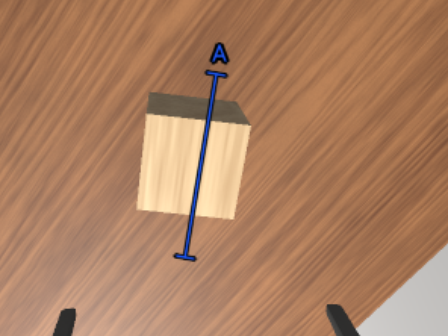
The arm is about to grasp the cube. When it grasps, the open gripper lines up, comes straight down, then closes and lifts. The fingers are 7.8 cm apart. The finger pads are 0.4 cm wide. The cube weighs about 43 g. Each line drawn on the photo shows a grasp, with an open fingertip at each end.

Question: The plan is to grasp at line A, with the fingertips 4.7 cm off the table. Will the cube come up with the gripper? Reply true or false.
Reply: false
